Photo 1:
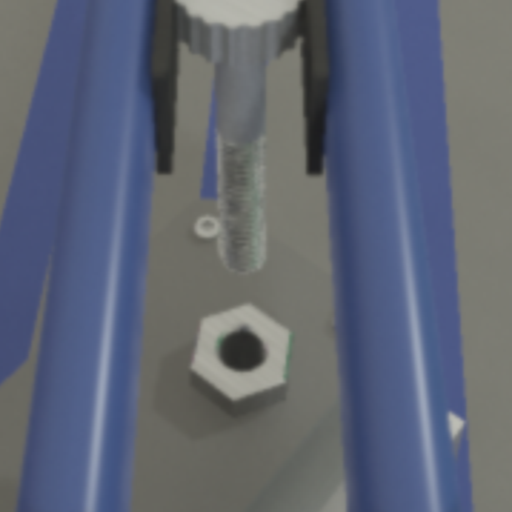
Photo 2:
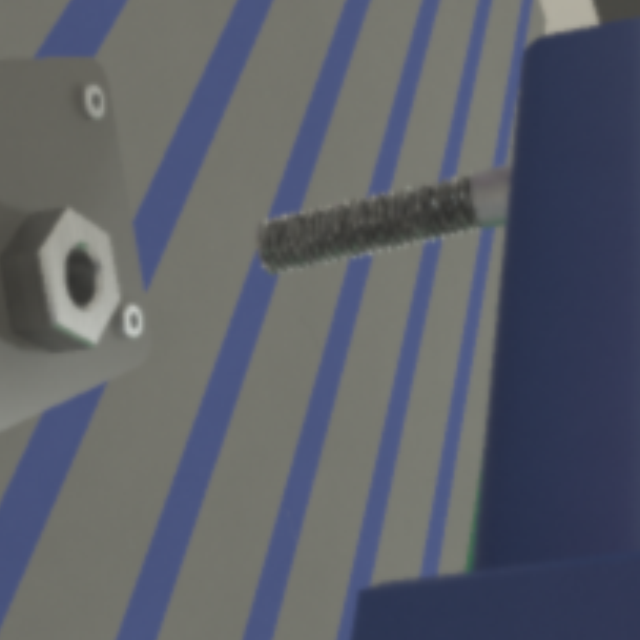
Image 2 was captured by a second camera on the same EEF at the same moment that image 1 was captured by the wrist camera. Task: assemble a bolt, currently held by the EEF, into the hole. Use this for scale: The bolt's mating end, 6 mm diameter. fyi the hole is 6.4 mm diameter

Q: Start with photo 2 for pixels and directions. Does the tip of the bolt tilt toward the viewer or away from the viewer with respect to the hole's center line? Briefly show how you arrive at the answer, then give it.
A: Tip at x=266, y=247
20 mm back along its center line: x=453, y=206
If it were straight, that would be at x=452, y=219
The difference has a component of 2.8 px away from the viewer
At about 3.01 px/mm, that's 2.8 / 3.01 = 0.9 mm
Its tail end leans asin(0.9 / 20) = 3° that way, so its tip points toward the viewer
So: toward
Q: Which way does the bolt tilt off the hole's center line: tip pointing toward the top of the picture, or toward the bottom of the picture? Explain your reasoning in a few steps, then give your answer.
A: Tip at x=266, y=247
20 mm back along its center line: x=453, y=206
If it were straight, that would be at x=452, y=219
The difference has a component of 12.5 px toward the top of the picture
At about 10.05 px/mm, that's 12.5 / 10.05 = 1.2 mm
Its tail end leans asin(1.2 / 20) = 3° that way, so its tip points toward the bottom of the picture
So: down
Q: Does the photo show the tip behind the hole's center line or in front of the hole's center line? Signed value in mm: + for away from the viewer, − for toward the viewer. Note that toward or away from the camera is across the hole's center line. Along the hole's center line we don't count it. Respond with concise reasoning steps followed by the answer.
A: Photo 2: tip at x=266, y=247, hole at x=84, y=276
Photo 1: tip at x=242, y=256, hole at x=242, y=348
Let g be the gap along the axis, d the offset away from photo 2's camera, and s the offset downward in photo 2
s ≈ -0.1 mm
In photo 2 it looks 17.7 mm out along the axis: 0.85 g + 0.52 d = 17.7
In photo 1 it looks 0.0 mm across the axis (right is positive): 0.69 d + 0.73 s = 0.0
Solving: g = 20.8 mm, d = 0.1 mm
So: 0.1
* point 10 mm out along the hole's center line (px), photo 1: x=242, y=306
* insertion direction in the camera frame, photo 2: [-0.97, 0.17, 0.19]
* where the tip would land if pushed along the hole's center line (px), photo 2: x=84, y=275
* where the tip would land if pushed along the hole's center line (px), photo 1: x=242, y=346
